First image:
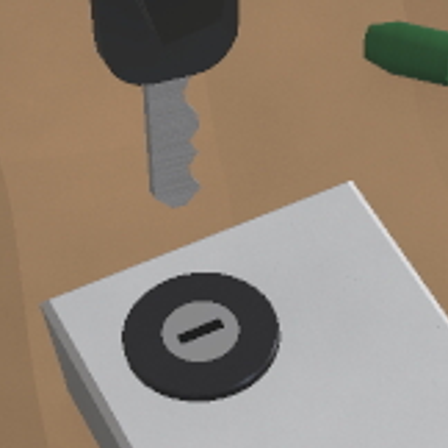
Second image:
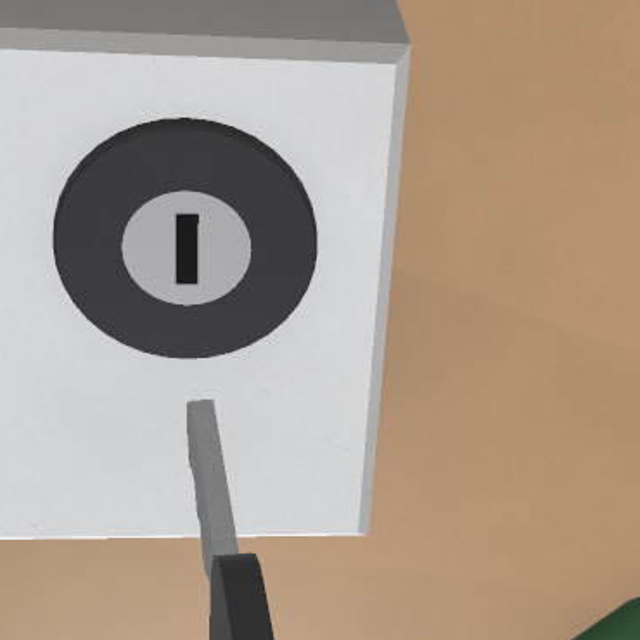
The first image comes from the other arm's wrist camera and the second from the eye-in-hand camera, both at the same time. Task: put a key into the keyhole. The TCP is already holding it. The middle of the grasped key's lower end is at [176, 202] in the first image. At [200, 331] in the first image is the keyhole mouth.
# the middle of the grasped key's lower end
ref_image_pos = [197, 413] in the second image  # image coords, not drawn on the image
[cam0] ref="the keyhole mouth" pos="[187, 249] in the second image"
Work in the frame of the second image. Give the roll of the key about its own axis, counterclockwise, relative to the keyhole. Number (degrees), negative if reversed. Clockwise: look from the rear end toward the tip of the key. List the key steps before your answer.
Across its tip, its midline runs from [186, 413] to [209, 412]
Matched to the keyhole, that would run from [186, 413] to [209, 412]
So it's rolled about 0°
=> 0
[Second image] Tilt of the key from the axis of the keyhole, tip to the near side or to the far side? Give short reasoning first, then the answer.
Tip at [197, 413]
20 mm back along its center line: [221, 561]
If it were straight, that would be at [201, 538]
The difference has a component of 25.6 px to the far side
At about 8.67 px/mm, that's 25.6 / 8.67 = 3.0 mm
Its rear end leans asin(3.0 / 20) = 9° that way, so its tip points to the near side
=> Near side
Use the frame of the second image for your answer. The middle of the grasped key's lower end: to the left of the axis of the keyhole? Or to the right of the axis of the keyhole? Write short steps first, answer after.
Tip at [197, 413], keyhole at [187, 249]
Gap along the axis ≈ 33.6 mm
Pushed straight in, it lands at [193, 253]
Its miss has a component of 6.7 px right
Scale that way ≈ 8.67 px/mm
Offset = 6.7 / 8.67 = 0.8 mm
=> Right
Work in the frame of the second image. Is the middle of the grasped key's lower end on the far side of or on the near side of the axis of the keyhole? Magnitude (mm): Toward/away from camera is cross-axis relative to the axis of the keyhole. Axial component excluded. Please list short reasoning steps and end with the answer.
The second image: tip at [197, 413], keyhole at [187, 249]
The first image: tip at [176, 202], keyhole at [200, 331]
Let g be the gap along the axis, d the offset away from the second image's camera, and s the offset to the right in the second image
s ≈ 0.8 mm
In the second image it looks 16.2 mm out along the axis: 0.47 g + 0.88 d = 16.2
In the first image it looks 22.3 mm out along the axis: 0.65 g + 0.23 d + 0.73 s = 22.3
Solving: g = 33.2 mm, d = 0.7 mm
=> 0.7 mm to the far side
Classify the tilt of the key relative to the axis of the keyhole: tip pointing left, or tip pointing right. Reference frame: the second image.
Left
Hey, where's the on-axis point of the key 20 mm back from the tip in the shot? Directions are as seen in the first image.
[171, 103]
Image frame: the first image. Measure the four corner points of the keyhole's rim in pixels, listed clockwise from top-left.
[176, 335], [219, 317], [225, 327], [181, 344]
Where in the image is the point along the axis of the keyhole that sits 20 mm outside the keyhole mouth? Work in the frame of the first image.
[186, 260]
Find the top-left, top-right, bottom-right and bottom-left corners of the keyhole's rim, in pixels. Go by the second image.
[175, 213], [198, 213], [198, 284], [175, 284]
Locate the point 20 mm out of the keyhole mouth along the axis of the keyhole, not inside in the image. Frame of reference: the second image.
[188, 338]
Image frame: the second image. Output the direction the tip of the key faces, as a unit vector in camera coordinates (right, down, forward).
[-0.21, -0.69, 0.69]
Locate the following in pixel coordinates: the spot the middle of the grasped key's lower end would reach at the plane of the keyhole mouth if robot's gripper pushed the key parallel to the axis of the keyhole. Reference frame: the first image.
[201, 327]
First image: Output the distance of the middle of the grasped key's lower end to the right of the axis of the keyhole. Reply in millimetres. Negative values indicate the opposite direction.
0.2
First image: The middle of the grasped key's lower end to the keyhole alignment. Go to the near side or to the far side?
Near side
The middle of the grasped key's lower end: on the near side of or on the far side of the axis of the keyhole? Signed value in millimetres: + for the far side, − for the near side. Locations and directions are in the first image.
0.9
